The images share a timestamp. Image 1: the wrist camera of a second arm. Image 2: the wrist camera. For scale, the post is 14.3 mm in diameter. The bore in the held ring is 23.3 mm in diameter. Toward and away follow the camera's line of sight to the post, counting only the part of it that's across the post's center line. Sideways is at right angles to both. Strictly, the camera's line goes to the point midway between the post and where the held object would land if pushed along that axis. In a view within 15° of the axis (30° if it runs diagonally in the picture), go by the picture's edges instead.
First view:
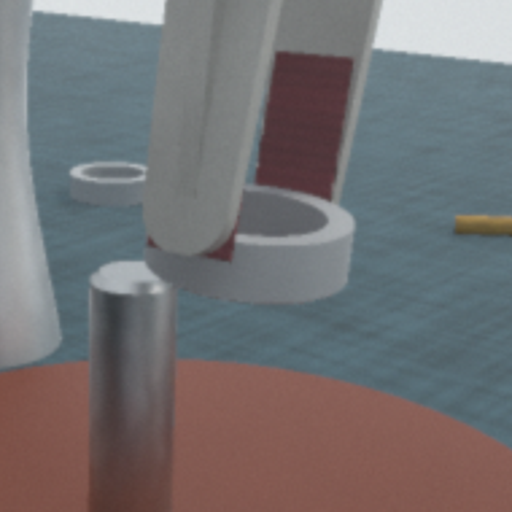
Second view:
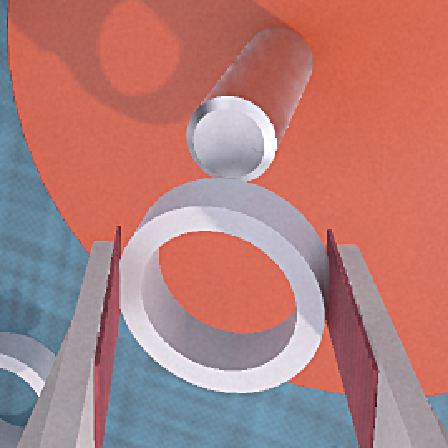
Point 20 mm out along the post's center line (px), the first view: (136, 149)
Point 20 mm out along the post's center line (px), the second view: (195, 198)
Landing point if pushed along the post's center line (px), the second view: (235, 256)
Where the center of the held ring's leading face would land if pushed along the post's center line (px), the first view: (243, 290)

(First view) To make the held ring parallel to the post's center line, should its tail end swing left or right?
Left

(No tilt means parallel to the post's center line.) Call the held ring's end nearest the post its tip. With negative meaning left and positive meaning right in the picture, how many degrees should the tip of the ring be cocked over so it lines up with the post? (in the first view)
3.4°

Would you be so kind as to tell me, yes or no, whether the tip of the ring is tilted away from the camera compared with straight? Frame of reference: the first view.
Yes

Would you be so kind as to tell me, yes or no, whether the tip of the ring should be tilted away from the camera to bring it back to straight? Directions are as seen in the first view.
No
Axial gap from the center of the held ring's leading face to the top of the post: 3.6 mm
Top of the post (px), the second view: (228, 143)
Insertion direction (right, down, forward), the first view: [-0.01, 0.96, 0.28]
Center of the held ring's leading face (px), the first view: (244, 267)
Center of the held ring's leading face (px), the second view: (230, 267)
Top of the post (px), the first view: (134, 271)
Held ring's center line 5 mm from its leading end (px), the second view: (223, 286)

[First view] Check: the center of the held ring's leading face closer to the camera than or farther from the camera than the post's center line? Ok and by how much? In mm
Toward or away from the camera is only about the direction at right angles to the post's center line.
Closer, 7.9 mm
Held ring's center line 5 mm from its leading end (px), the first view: (248, 236)

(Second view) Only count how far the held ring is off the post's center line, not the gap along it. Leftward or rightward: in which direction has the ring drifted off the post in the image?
Rightward

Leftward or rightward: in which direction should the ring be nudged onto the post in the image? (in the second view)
Leftward
